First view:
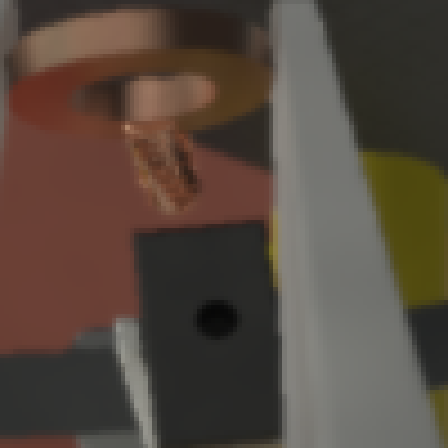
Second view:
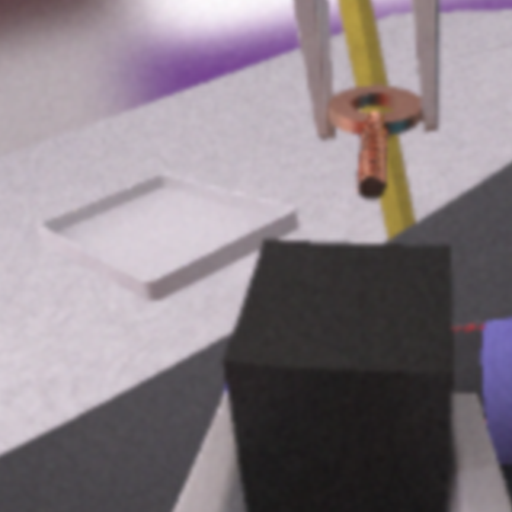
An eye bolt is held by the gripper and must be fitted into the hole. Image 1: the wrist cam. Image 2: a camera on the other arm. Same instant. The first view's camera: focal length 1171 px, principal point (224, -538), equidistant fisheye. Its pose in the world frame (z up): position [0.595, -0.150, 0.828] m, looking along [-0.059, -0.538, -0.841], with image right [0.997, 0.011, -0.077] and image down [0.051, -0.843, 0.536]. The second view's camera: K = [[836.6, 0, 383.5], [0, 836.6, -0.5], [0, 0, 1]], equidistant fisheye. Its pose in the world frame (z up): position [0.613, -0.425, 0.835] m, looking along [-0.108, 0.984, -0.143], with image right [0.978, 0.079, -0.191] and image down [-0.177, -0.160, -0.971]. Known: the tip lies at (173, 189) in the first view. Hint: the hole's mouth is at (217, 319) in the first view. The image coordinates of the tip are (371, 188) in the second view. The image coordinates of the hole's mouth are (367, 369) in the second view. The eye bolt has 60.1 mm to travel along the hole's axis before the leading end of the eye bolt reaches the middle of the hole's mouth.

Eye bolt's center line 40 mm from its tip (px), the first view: (137, 68)
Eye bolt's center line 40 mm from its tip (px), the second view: (376, 105)
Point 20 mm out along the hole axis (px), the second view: (376, 280)
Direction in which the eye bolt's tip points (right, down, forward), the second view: [-0.02, 0.28, -0.96]
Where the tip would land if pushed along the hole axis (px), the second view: (339, 405)
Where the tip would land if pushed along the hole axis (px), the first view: (188, 282)
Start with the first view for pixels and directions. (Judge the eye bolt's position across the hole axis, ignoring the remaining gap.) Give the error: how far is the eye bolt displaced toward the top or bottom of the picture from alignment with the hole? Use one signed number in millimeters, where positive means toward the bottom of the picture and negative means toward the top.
-6.1 mm
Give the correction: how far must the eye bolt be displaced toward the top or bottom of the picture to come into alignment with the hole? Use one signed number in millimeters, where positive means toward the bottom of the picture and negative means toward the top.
+6.1 mm
